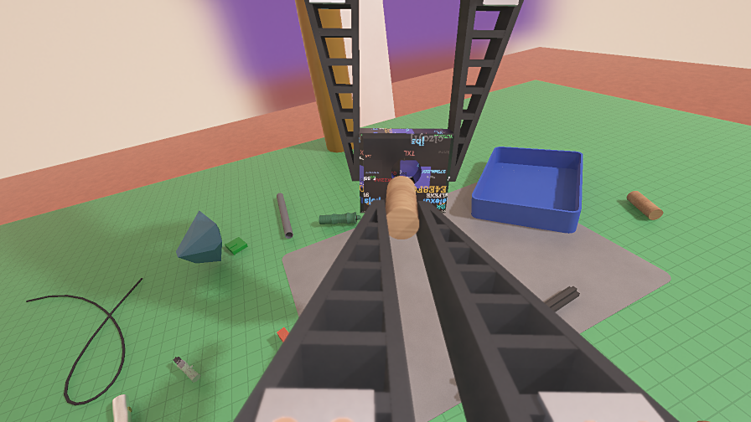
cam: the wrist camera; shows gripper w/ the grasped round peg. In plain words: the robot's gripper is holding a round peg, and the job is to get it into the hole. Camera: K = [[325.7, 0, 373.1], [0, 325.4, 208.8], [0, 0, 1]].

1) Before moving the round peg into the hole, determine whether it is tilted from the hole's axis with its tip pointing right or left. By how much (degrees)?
5 degrees right
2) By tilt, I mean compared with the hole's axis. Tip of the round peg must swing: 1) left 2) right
1
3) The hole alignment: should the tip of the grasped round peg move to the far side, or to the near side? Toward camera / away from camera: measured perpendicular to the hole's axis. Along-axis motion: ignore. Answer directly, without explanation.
far side
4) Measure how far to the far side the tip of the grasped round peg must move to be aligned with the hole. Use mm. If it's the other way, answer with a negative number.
2.6
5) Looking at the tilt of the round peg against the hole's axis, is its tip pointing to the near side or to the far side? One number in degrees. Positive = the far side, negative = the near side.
2
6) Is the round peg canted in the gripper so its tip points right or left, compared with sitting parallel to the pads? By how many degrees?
5 degrees right
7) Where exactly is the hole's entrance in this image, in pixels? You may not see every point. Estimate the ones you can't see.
[406, 172]
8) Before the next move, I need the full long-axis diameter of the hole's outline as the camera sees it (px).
31
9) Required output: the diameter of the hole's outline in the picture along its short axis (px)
28
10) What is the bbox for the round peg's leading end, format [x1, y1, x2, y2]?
[387, 175, 414, 201]
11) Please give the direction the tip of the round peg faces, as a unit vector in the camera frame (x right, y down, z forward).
[0.07, -0.42, 0.91]
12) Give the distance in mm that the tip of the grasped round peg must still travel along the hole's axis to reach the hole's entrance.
28.6 mm
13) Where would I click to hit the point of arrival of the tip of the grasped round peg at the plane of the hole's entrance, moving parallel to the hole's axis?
[396, 170]
